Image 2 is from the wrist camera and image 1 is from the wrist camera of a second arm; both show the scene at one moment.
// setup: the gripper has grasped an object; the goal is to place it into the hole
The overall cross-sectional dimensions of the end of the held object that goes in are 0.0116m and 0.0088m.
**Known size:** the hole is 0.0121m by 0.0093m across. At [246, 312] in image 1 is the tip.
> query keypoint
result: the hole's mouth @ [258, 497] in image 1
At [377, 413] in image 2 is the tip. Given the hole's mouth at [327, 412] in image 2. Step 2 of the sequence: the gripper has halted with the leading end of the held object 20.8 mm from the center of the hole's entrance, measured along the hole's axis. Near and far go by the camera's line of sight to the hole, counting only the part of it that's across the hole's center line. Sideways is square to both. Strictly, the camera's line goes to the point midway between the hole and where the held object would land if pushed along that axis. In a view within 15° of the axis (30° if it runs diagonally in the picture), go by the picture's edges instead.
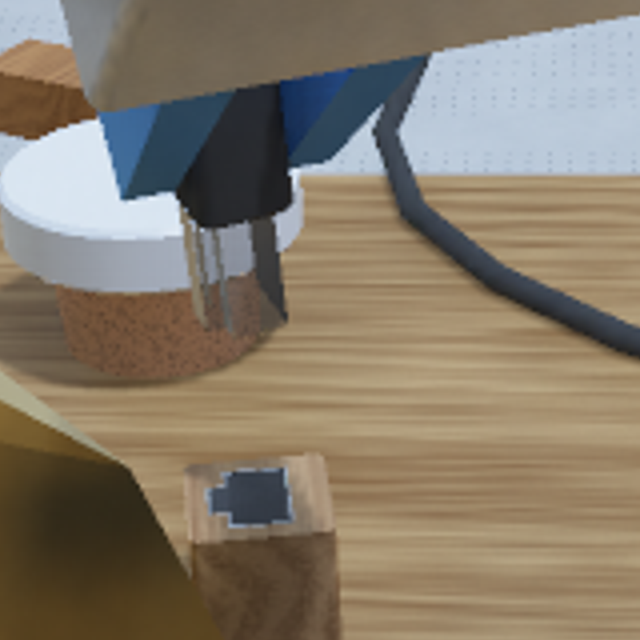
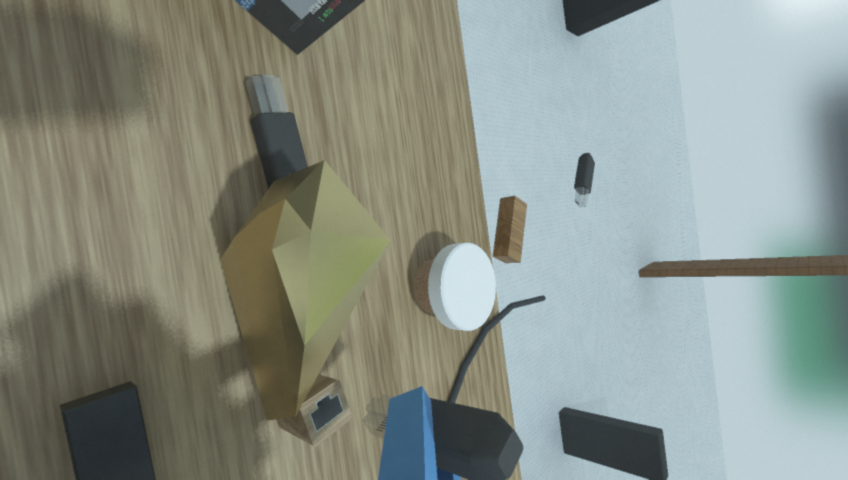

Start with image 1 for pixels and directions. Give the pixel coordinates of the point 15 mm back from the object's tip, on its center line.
[229, 196]
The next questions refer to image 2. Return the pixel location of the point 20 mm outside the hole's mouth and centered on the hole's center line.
[359, 425]
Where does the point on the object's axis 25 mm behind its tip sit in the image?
[426, 428]
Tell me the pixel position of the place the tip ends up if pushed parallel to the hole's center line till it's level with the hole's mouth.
[343, 401]
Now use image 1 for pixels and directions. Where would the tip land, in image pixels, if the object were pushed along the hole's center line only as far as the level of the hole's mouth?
[257, 465]
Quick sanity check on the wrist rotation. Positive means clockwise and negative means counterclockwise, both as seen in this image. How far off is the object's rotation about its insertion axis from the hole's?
-14°
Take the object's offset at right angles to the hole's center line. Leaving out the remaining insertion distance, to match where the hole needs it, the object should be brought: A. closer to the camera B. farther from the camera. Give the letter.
A
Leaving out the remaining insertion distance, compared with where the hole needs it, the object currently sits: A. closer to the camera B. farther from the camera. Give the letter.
B
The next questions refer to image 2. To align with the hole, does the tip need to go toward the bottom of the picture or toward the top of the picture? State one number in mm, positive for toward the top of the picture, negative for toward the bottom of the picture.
-5.4
